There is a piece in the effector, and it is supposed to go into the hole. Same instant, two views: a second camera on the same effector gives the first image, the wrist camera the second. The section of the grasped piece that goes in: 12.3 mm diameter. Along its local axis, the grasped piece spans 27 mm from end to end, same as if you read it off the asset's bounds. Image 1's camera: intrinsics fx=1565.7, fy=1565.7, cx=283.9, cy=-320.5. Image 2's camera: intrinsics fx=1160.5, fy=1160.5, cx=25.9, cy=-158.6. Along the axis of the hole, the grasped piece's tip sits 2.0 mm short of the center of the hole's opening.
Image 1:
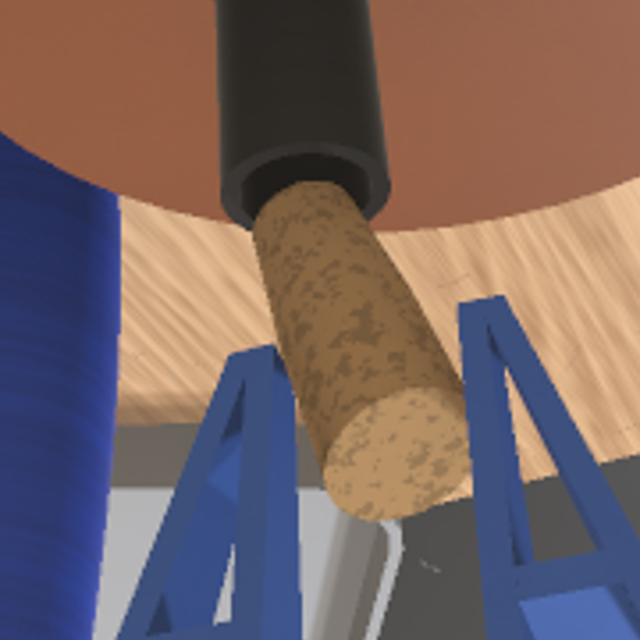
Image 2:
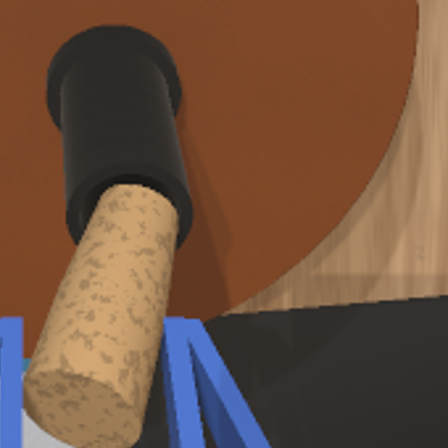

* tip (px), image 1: [304, 225]
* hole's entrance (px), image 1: [305, 193]
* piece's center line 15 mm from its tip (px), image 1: [356, 343]
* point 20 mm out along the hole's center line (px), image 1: [321, 407]
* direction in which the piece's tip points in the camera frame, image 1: [-0.28, -0.34, 0.90]
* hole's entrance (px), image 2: [129, 216]
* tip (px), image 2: [138, 213]
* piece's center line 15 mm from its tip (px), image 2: [107, 316]
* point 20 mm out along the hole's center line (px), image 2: [145, 334]
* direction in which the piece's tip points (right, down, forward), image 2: [0.31, -0.51, 0.81]
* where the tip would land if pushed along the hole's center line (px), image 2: [137, 203]
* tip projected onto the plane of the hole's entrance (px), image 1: [303, 206]
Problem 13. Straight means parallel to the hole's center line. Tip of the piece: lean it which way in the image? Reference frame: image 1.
Right
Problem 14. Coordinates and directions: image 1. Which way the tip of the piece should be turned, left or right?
It should be turned to the right.
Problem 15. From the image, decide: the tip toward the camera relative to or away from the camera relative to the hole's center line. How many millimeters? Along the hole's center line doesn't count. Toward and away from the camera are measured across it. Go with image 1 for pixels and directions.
away, 2 mm
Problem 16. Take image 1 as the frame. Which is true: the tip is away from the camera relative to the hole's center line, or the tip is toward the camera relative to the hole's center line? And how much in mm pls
away, 2 mm
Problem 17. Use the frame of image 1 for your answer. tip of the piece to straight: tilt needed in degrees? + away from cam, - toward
-17°
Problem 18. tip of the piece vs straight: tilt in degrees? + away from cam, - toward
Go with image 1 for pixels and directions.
+17°
